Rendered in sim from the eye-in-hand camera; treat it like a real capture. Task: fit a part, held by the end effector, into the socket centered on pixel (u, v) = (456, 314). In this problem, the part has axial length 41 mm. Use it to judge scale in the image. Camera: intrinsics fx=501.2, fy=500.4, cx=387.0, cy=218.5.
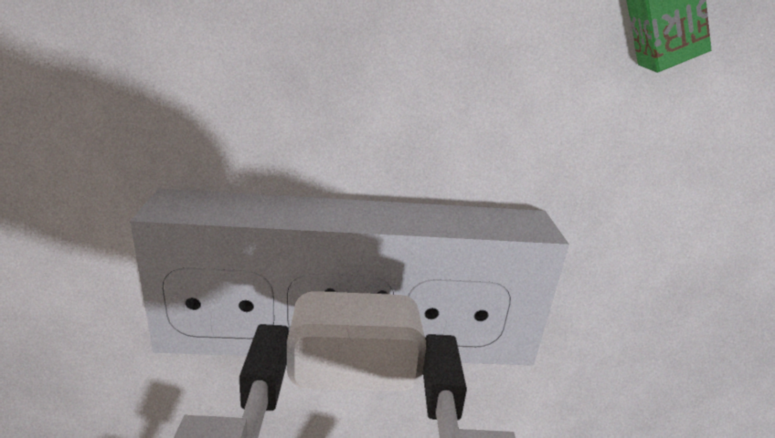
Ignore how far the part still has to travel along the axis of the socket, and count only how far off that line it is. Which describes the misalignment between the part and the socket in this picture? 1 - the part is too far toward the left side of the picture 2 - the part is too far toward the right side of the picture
1
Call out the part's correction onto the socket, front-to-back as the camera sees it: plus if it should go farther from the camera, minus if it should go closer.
+15.6 mm
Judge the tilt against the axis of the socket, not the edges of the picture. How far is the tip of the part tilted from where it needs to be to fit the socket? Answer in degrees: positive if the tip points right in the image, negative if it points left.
-1.9°
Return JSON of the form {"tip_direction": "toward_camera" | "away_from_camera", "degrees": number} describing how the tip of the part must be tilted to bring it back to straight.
{"tip_direction": "toward_camera", "degrees": 7.2}
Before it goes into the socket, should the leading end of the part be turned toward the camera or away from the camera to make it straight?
toward
